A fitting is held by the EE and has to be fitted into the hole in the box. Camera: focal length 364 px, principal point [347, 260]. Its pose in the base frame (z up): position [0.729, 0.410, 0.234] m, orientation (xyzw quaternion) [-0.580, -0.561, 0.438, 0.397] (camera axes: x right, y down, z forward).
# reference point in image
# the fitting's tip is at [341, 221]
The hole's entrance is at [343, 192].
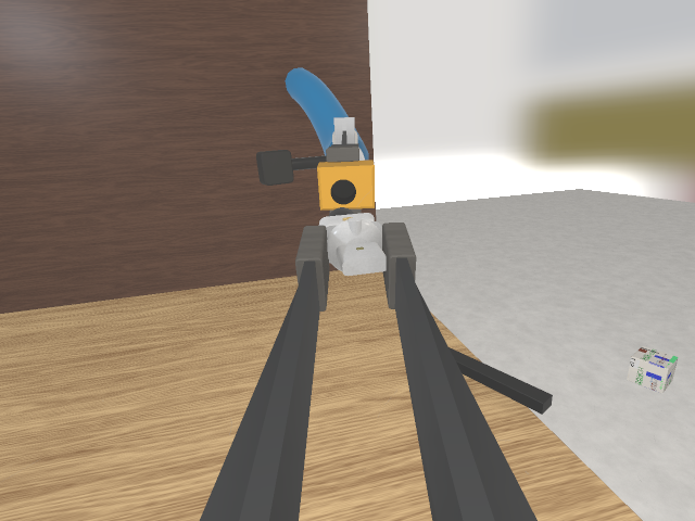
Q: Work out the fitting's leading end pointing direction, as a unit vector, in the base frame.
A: [-0.97, -0.19, 0.12]

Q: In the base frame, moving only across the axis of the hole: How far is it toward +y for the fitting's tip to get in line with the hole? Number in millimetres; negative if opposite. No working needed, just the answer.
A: 0

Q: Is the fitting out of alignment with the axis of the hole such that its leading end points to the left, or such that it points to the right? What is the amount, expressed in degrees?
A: Left, 10.7°

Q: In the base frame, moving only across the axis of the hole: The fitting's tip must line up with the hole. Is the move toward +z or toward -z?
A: -z

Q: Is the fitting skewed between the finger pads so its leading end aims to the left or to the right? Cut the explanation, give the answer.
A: Left

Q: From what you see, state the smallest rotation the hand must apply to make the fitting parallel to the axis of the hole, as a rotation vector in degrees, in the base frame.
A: [-1, 0, -11]

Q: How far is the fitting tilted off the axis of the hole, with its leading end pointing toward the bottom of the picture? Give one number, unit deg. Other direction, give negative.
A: 1.1

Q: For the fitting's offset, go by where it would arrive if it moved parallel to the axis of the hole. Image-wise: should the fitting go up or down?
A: Down

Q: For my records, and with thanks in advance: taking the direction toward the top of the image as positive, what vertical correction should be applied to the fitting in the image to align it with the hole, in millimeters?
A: -2 mm

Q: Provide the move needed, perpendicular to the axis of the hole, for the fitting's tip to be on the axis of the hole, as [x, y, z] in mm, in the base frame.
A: [-0.3, -0.2, -1.9]
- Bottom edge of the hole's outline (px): [343, 204]
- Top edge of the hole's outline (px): [343, 179]
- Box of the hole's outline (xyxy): [330, 179, 356, 204]
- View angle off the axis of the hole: 14.7°
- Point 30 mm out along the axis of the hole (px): [342, 205]
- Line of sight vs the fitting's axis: 20.4°

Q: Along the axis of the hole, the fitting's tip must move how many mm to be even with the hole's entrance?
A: Unclear when looking along the axis: about 57 to 83 mm. A side view would help.
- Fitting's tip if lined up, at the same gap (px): [341, 225]
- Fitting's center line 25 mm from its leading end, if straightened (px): [340, 240]
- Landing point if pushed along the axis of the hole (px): [343, 189]
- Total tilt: 10.8°
